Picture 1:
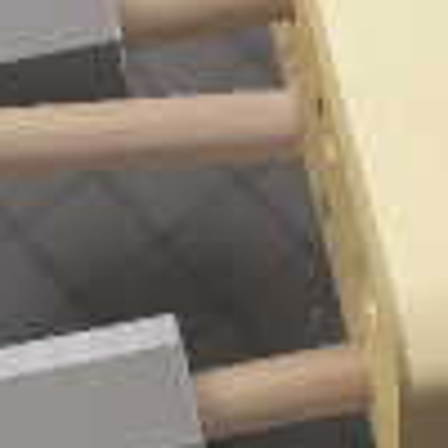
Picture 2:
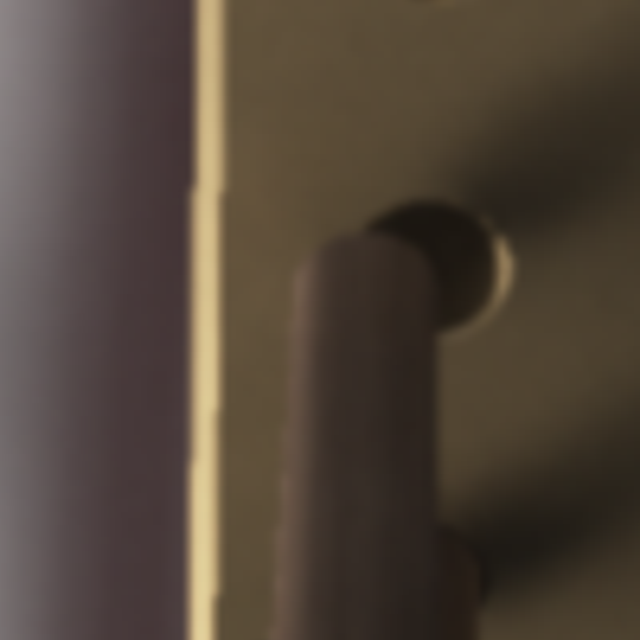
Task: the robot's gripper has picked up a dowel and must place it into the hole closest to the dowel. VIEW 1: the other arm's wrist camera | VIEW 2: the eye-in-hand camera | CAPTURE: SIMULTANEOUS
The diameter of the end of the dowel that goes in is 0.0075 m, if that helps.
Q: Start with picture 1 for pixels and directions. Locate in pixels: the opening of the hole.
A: (325, 133)
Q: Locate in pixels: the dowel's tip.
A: (303, 123)
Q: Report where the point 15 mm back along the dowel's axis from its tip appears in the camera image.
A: (160, 133)
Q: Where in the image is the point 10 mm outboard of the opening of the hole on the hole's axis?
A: (233, 152)
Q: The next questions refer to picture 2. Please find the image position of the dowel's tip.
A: (366, 283)
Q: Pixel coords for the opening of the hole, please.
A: (429, 271)
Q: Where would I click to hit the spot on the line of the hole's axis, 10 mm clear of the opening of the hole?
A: (428, 353)
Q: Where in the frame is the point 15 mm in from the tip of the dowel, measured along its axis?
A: (361, 455)
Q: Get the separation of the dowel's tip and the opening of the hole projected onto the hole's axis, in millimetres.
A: 2.4
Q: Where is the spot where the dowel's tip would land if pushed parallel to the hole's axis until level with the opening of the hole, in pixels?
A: (367, 264)
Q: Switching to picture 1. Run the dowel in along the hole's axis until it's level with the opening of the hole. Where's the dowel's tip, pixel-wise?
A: (325, 119)
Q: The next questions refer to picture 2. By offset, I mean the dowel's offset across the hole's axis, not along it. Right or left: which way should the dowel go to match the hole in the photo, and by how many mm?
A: Right, 3.3 mm
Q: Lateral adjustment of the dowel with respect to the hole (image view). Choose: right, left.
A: Right
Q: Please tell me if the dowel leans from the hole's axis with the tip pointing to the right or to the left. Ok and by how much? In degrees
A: 1 deg left
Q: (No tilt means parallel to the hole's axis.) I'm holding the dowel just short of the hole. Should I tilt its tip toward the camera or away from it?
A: Away from the camera.
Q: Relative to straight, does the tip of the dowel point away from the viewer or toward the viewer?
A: toward
